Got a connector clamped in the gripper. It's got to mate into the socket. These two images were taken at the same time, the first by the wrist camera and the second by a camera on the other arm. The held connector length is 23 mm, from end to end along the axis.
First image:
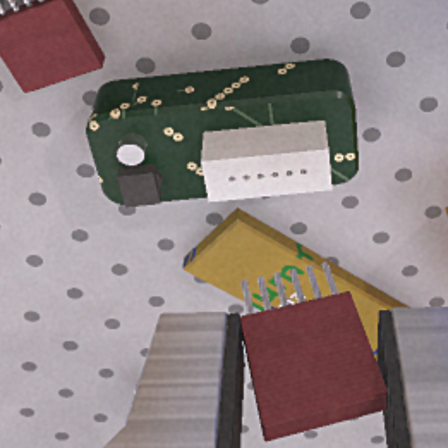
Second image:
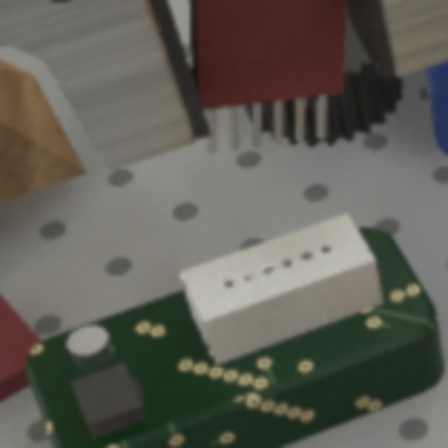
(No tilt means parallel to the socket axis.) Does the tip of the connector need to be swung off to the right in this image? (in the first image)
Yes.

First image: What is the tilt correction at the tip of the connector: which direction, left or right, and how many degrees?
Right, 11°

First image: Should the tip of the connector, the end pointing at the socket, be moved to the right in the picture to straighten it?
Yes

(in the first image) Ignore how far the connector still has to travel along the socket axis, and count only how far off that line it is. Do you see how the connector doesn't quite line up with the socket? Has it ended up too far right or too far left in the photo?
It's ended up too far right.

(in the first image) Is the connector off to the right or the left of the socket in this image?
The right

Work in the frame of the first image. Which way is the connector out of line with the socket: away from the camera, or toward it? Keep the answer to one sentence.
It is out of line away from the camera.

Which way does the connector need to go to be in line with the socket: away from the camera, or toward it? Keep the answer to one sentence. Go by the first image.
It needs to go toward the camera.

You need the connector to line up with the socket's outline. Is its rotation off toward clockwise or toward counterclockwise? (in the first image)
It's off toward clockwise.

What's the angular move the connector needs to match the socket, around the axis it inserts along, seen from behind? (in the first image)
3 degrees counterclockwise

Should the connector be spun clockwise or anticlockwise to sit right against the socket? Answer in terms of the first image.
anticlockwise
